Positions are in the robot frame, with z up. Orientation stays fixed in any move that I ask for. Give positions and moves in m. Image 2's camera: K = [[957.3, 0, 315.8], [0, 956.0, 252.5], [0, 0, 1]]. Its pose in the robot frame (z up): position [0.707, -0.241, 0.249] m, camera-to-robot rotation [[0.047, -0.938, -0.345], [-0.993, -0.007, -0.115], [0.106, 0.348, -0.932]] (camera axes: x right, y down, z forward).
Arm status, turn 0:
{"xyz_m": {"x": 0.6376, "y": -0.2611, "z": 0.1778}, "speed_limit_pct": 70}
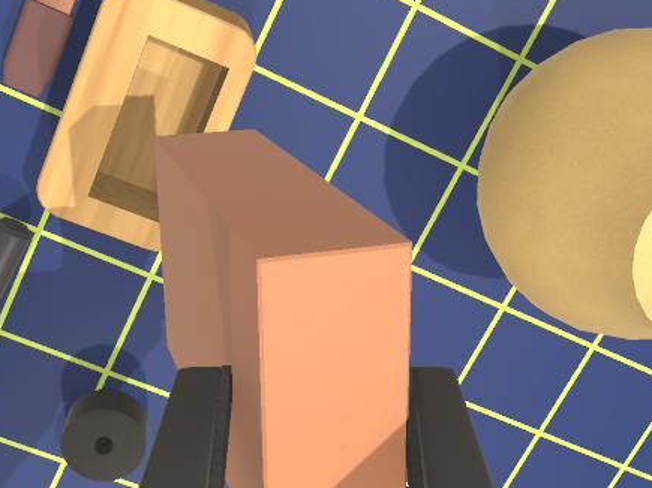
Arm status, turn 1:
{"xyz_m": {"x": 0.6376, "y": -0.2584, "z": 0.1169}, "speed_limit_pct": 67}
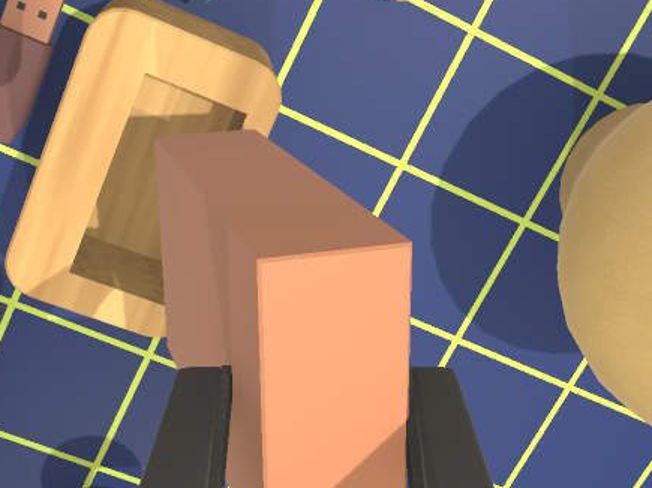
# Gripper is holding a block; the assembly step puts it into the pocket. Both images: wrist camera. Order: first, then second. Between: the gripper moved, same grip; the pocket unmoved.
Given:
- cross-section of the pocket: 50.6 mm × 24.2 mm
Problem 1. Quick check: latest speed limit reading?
67%
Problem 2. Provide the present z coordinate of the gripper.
0.1169
